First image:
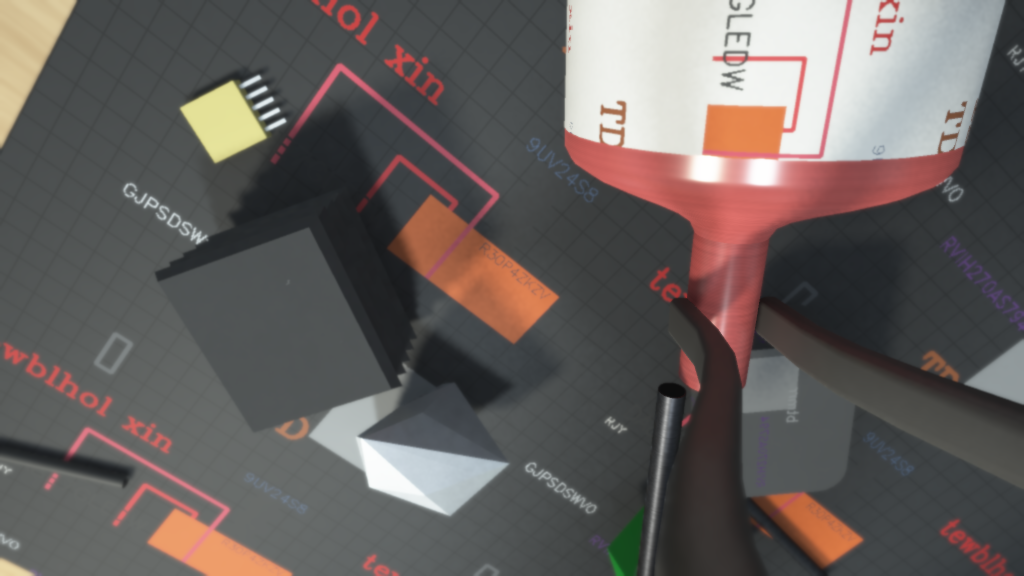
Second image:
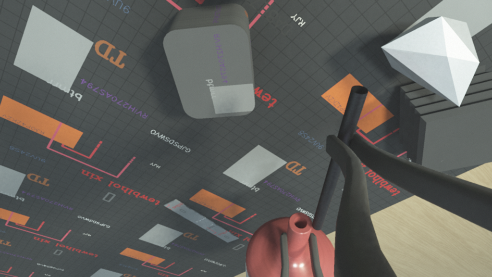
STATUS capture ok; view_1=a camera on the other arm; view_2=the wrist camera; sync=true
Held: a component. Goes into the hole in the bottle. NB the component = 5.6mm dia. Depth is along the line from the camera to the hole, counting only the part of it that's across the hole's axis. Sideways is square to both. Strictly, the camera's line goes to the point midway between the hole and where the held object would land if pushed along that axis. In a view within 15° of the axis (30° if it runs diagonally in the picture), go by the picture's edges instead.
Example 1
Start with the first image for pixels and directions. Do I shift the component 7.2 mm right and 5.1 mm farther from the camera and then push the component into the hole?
Yes. It's already straight, so go ahead.
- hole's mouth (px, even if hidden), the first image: (711, 378)
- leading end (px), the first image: (672, 390)
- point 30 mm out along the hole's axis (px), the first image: (695, 494)
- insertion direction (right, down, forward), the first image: [-0.01, -0.92, -0.38]
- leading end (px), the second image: (317, 225)
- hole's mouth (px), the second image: (300, 222)
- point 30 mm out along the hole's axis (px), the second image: (308, 191)
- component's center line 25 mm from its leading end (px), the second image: (325, 198)
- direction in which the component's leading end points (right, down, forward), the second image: [0.00, 0.74, 0.67]
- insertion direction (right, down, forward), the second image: [0.01, 0.72, 0.70]
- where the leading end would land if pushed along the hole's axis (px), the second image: (316, 226)
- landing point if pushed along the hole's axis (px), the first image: (672, 385)
